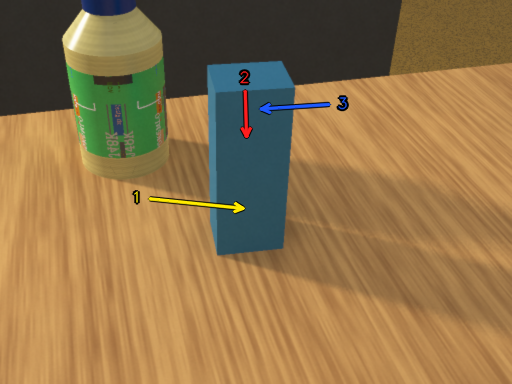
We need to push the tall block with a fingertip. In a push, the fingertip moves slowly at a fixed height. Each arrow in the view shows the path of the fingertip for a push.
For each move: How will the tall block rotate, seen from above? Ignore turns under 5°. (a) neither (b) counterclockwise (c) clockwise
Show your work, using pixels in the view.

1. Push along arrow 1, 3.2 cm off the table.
Center of mass: [247, 162]
Path: [150, 198] to [242, 208]
Looking along the push, its line passes 1.8 cm right of the center of mass.
Pushing on the right turns it counterclockwise.
Answer: b
